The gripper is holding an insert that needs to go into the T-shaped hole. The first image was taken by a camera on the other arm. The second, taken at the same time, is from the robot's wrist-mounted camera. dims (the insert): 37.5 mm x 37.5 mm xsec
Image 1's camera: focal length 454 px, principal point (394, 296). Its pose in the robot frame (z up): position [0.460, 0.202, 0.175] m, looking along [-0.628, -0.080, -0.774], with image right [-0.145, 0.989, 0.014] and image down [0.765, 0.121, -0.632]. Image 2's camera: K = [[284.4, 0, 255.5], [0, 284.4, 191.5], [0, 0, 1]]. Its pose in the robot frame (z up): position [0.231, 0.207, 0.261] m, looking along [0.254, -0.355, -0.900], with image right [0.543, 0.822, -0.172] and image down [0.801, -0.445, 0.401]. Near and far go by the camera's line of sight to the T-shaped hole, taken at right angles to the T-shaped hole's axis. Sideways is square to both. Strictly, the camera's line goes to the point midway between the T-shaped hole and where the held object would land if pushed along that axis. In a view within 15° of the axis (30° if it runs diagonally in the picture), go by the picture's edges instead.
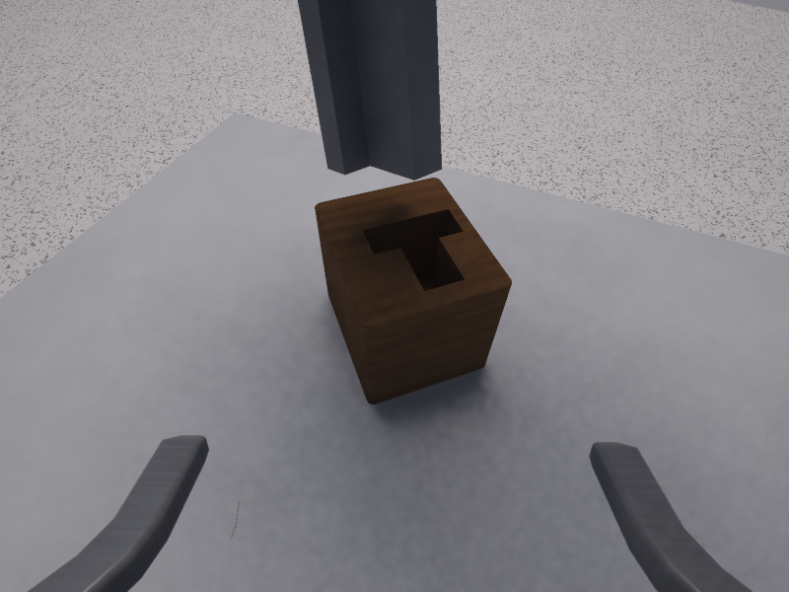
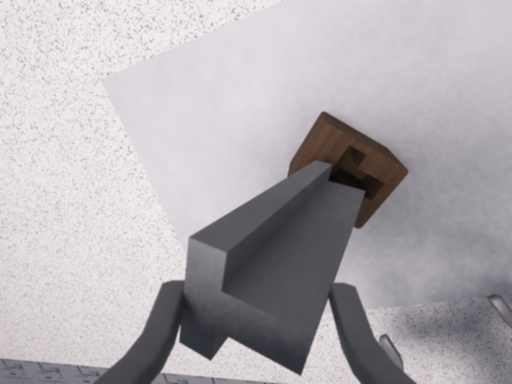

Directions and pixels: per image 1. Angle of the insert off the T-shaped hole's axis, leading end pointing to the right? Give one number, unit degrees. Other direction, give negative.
7
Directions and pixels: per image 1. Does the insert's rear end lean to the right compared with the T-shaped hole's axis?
no
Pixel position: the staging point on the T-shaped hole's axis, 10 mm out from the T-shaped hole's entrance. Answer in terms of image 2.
(357, 184)
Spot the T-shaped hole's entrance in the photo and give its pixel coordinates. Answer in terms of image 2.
(355, 179)
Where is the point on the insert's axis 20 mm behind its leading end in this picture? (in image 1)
(389, 109)
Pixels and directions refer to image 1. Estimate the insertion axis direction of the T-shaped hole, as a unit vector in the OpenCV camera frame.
[-0.01, 0.63, 0.77]
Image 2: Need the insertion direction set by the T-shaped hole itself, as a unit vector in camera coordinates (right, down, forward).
[0.17, -0.40, 0.90]
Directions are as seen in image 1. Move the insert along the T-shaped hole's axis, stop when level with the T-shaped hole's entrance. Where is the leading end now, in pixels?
(393, 227)
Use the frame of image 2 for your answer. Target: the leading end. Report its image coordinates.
(335, 192)
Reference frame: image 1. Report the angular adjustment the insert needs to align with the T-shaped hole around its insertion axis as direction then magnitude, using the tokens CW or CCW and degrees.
CW 20
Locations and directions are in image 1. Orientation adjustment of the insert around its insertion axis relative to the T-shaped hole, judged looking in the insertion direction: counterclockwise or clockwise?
clockwise
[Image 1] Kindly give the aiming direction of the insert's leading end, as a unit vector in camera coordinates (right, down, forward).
[0.09, 0.82, 0.57]
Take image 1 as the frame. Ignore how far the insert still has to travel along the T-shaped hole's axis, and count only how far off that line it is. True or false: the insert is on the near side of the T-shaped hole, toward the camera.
False
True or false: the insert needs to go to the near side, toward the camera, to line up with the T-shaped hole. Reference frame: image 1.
True
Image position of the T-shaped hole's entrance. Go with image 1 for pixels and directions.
(424, 250)
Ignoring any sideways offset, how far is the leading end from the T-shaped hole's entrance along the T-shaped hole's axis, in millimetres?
32.4 mm
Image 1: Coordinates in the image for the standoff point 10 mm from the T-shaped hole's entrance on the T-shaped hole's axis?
(425, 232)
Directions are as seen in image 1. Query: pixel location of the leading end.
(394, 164)
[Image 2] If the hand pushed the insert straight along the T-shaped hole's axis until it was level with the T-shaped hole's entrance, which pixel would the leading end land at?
(332, 176)
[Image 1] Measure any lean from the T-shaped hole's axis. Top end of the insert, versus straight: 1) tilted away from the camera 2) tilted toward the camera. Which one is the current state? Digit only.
1
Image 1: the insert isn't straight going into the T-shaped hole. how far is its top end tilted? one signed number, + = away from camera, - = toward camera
+16°
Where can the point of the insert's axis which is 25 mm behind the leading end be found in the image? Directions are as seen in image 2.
(328, 202)
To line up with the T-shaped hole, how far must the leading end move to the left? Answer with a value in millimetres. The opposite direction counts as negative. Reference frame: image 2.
-16.8
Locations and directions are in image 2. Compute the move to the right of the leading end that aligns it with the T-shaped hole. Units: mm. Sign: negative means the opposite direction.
16.8
